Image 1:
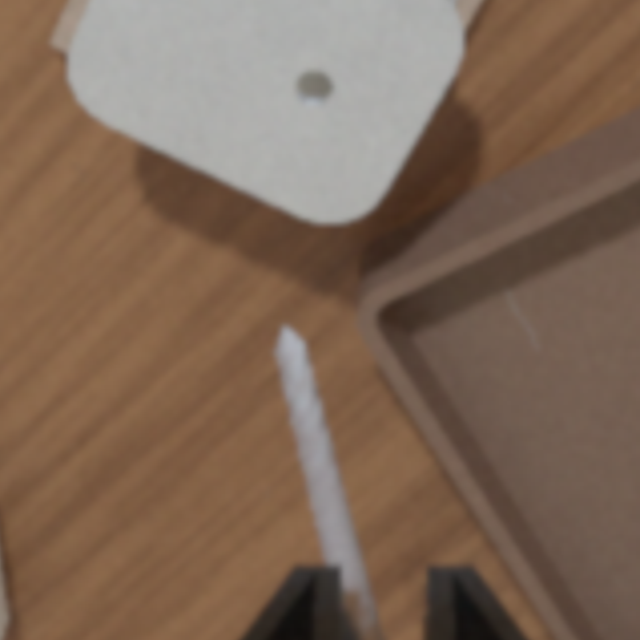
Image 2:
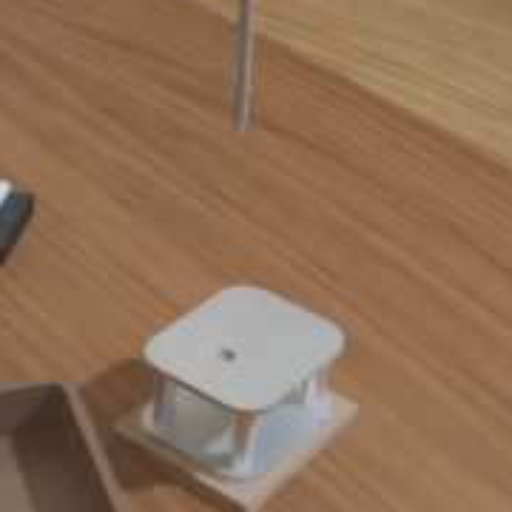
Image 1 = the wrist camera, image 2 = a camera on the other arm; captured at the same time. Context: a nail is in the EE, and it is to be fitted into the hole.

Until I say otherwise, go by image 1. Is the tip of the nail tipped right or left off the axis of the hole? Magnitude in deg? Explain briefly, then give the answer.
Tip at (285, 328)
30 mm back along its center line: (339, 542)
If it were straight, that would be at (261, 544)
The difference has a component of 77.3 px right
At about 14.27 px/mm, that's 77.3 / 14.27 = 5.4 mm
Its tail end leans asin(5.4 / 30) = 10° that way, so its tip points left
Final answer: 10° left
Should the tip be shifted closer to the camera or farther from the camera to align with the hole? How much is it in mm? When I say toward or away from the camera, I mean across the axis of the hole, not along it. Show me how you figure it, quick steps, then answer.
Image 1: tip at (285, 328), hole at (314, 88)
Image 2: tip at (238, 136), hole at (226, 355)
Let g be the gap along the axis, d the offset away from image 1's camera, and s the offset to the right in image 1
s ≈ -0.3 mm
In image 1 it looks 20.6 mm out along the axis: 0.36 g + 0.93 d = 20.6
In image 2 it looks 41.5 mm out along the axis: 0.8 g + 0.12 d - 0.59 s = 41.5
Solving: g = 51.3 mm, d = 2.3 mm
Final answer: 2.3 mm closer
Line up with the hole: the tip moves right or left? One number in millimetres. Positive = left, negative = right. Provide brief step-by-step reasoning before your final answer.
Tip at (285, 328), hole at (314, 88)
Gap along the axis ≈ 51.3 mm
Pushed straight in, it lands at (310, 105)
Its miss has a component of 2.5 px left
Scale that way ≈ 8.67 px/mm
Offset = 2.5 / 8.67 = 0.3 mm
Final answer: -0.3
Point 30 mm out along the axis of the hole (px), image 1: (302, 200)
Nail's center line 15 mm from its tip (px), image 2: (242, 70)
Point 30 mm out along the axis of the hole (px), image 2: (239, 235)
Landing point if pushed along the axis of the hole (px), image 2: (217, 352)
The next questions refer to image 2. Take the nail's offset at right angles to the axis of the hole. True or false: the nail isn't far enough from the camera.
False
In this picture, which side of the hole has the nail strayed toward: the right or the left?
It has strayed toward the left.
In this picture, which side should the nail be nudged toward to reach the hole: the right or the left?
It should be nudged toward the right.
